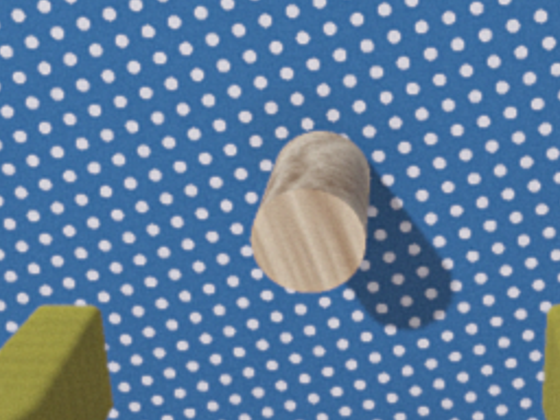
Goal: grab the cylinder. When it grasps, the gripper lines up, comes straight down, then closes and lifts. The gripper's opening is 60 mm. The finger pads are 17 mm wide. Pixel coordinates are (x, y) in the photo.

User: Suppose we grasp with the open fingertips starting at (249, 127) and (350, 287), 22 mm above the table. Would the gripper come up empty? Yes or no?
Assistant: No
